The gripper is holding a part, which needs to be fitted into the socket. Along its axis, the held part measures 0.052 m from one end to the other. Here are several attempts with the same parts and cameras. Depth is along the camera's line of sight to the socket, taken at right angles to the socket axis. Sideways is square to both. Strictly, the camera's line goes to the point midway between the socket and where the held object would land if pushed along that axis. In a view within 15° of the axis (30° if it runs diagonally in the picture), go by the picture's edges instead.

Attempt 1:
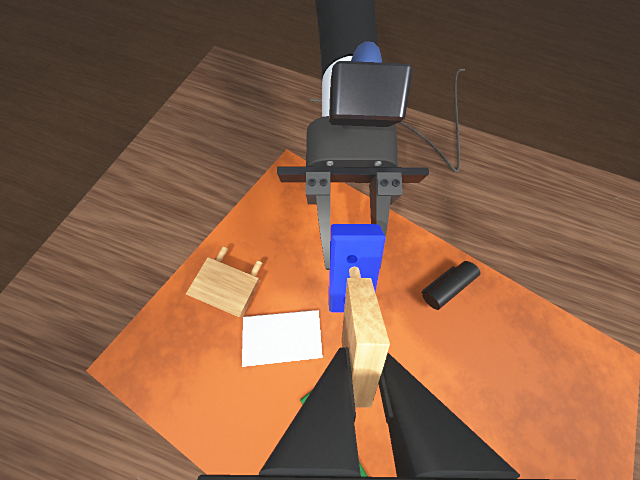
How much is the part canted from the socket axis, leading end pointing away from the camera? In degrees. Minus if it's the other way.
0
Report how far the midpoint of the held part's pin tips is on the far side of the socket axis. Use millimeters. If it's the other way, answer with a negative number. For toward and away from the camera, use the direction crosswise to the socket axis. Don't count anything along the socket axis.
0
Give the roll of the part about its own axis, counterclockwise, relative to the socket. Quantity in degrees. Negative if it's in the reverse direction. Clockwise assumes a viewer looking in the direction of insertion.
0
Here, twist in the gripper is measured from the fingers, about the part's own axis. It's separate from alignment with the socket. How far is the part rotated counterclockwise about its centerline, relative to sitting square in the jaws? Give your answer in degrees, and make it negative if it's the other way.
0
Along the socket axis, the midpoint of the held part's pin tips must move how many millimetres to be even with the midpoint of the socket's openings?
11 mm

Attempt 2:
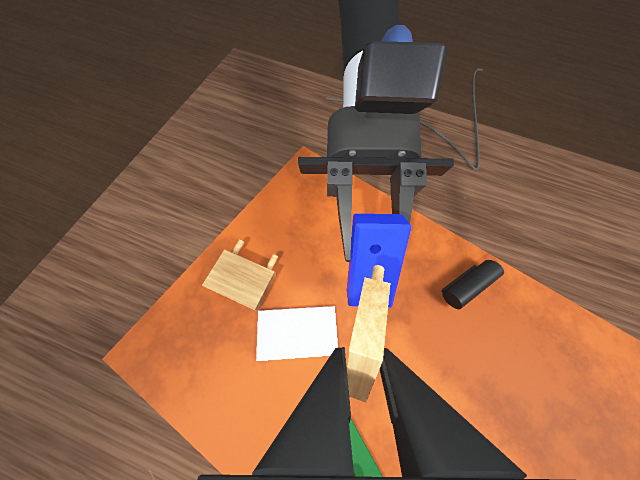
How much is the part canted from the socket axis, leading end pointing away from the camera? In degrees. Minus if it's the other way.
-5
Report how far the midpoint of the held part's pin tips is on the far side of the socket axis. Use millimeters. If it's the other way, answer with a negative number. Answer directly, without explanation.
2
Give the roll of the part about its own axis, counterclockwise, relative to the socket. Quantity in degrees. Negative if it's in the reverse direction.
0
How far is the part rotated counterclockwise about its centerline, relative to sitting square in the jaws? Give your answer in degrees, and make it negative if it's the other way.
2
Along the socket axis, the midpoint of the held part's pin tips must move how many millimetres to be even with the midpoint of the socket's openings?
12 mm

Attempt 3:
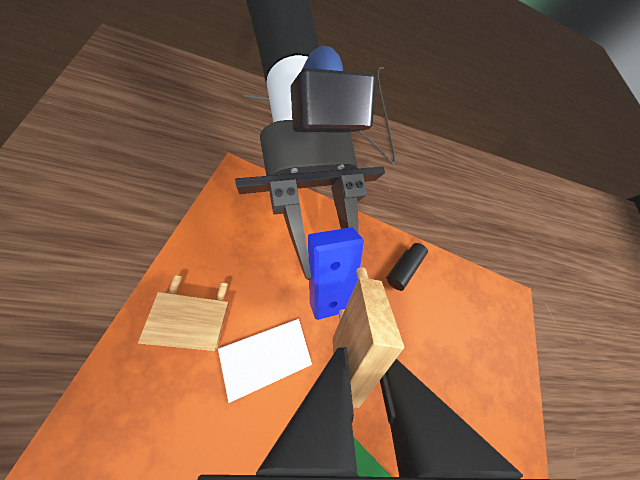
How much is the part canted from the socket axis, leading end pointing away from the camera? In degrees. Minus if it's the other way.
9
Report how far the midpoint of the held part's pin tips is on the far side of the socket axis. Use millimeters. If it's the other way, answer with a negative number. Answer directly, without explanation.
-1
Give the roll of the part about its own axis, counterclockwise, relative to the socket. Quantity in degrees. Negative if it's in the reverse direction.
-13
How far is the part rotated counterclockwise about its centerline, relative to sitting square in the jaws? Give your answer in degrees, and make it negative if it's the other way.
-13
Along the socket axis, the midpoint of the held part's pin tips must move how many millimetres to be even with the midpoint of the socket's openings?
12 mm

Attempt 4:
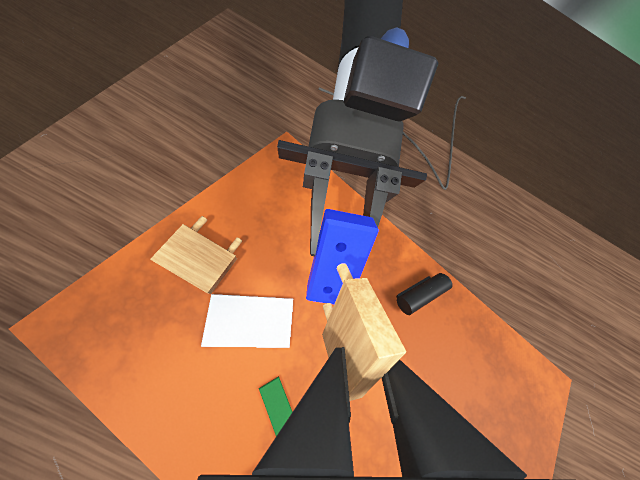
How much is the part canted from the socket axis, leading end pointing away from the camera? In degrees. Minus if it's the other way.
-11
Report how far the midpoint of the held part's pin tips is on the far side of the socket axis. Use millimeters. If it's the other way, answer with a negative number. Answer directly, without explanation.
3
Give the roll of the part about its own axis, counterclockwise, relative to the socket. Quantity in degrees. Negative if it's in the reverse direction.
1
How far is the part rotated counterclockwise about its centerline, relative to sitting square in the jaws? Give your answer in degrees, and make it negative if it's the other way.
-12
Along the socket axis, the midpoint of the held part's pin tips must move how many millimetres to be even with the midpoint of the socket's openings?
13 mm

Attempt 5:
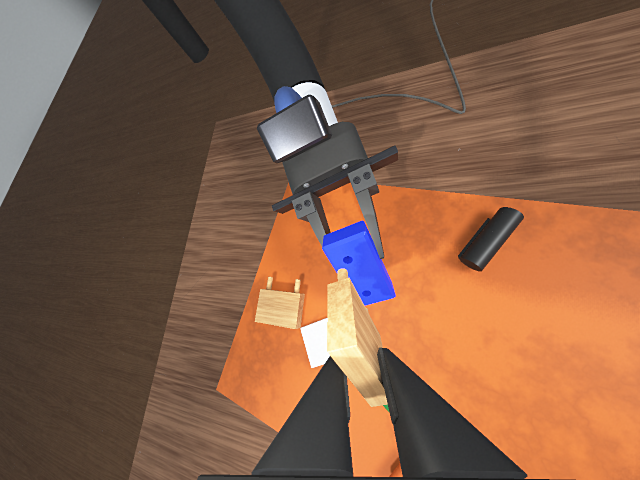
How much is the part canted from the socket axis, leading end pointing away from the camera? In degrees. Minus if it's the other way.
1
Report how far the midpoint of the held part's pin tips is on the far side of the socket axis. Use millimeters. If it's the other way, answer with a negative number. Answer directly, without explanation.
-10
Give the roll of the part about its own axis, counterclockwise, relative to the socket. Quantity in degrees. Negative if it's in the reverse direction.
-2
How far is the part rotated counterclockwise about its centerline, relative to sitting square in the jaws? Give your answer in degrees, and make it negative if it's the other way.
26
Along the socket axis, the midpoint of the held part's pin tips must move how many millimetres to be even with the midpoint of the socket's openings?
23 mm

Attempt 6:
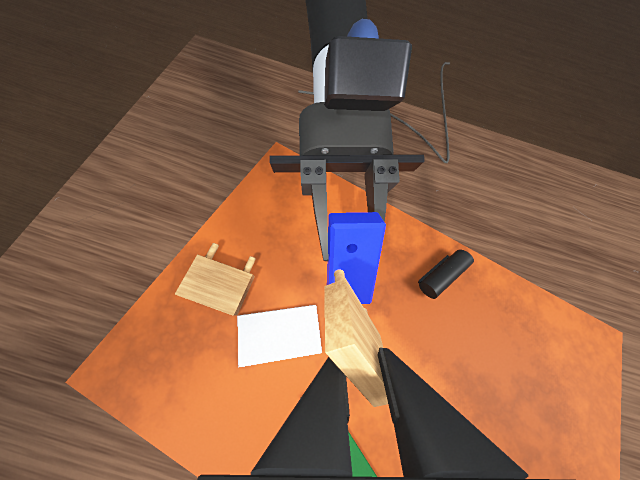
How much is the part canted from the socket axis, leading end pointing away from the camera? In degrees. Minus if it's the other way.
1
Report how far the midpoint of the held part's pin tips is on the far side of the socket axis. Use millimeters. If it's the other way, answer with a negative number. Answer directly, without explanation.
8
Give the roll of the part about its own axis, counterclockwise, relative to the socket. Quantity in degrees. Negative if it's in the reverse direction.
28
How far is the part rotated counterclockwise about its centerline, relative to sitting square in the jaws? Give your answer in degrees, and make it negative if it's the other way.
28
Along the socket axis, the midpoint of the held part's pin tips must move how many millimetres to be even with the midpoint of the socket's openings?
11 mm

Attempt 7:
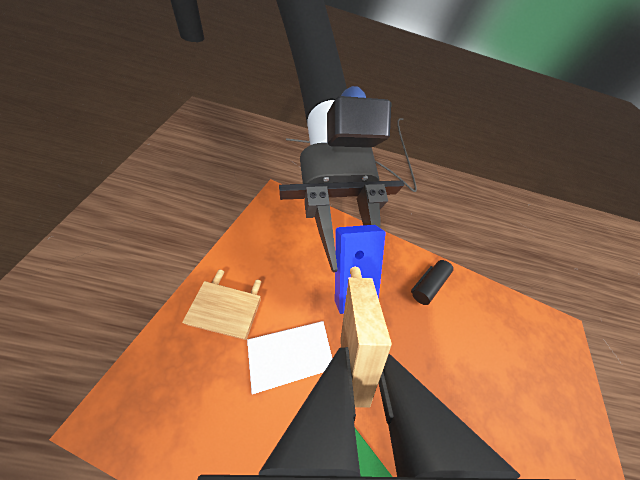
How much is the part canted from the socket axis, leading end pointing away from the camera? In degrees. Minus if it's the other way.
-4
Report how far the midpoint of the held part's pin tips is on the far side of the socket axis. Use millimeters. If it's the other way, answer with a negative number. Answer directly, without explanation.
-9
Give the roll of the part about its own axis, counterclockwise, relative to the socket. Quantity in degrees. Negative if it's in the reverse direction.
-2
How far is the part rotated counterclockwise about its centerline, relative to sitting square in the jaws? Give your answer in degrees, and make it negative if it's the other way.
-2
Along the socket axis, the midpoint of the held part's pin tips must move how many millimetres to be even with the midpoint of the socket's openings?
22 mm

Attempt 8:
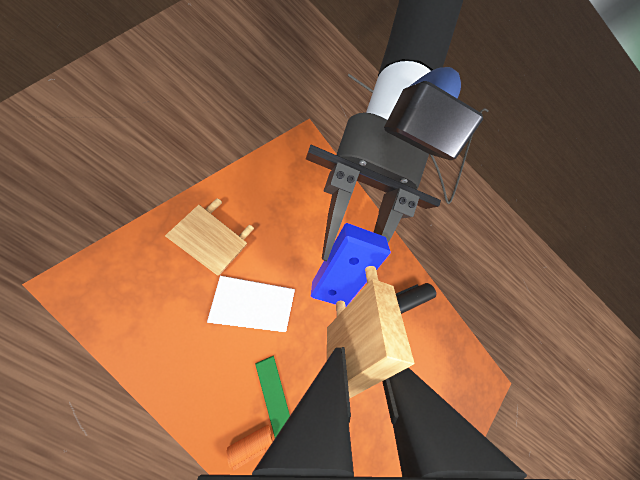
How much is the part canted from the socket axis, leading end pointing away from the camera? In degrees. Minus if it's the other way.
-1
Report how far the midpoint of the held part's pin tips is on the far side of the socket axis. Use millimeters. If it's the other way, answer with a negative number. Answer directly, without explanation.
-12
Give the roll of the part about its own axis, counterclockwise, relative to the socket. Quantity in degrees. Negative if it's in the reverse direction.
-3
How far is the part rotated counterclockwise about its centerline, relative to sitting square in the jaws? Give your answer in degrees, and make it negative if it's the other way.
-24
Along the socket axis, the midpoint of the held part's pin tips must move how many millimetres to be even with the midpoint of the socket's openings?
18 mm
